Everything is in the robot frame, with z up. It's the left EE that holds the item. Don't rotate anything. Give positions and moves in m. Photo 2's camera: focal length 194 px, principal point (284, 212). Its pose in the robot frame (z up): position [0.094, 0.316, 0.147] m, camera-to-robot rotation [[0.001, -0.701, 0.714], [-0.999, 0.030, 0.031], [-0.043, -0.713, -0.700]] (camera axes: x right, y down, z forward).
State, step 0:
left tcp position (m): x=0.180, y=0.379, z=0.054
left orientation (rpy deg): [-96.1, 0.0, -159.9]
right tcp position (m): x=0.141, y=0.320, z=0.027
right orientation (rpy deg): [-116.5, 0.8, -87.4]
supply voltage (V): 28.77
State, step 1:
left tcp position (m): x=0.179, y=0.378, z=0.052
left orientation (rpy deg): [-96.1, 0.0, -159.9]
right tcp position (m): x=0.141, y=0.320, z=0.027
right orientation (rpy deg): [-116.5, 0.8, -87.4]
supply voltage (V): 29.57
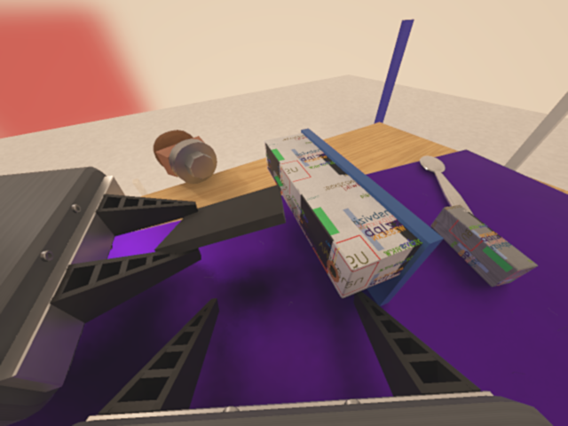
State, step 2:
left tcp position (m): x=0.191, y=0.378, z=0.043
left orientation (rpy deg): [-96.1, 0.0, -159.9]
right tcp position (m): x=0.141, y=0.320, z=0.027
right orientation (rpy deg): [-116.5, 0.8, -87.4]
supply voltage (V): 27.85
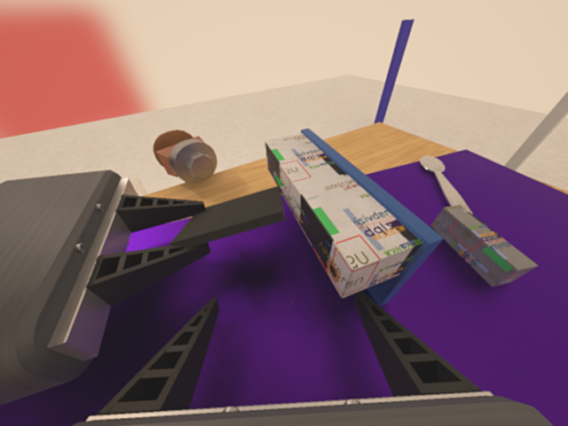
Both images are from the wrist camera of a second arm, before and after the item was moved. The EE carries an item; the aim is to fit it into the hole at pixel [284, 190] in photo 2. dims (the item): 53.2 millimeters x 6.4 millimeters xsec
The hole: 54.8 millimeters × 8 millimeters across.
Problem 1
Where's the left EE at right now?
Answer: x=0.191, y=0.378, z=0.043
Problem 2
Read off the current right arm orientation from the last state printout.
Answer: [-116.5, 0.8, -87.4]
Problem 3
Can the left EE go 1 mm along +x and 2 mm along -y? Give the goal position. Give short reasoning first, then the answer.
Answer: Now at x=0.191, y=0.378, z=0.043
Move by x=0.001, y=-0.002, z=0.000
x: 0.191 + 0.001 = 0.192
y: 0.378 - 0.002 = 0.376
z: 0.043 + 0.000 = 0.043
Answer: x=0.192, y=0.376, z=0.043
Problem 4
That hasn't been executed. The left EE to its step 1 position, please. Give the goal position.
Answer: x=0.179, y=0.378, z=0.052
